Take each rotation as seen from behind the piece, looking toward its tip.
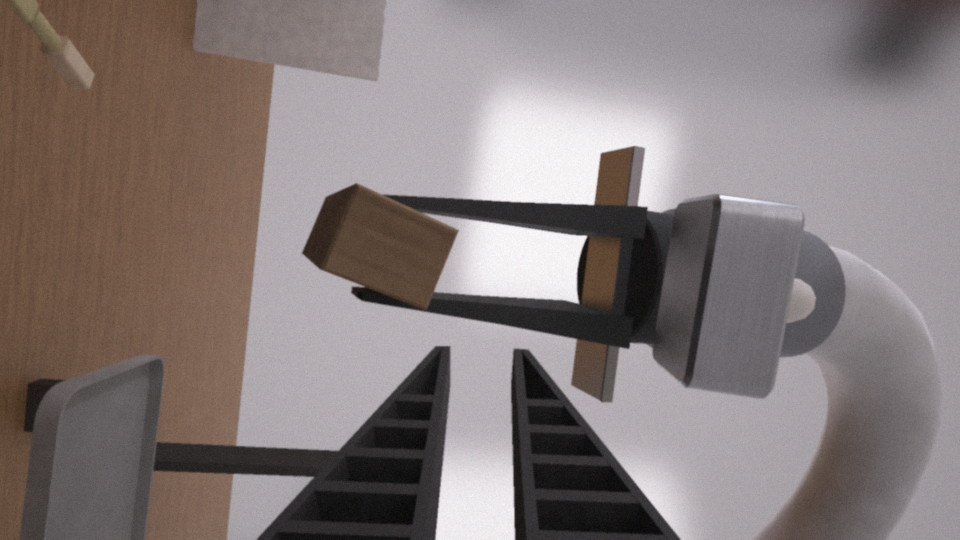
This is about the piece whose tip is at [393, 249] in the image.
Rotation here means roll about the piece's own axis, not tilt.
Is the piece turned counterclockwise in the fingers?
Yes
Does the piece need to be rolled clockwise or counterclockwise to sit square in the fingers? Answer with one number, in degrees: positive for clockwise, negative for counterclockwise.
16.4
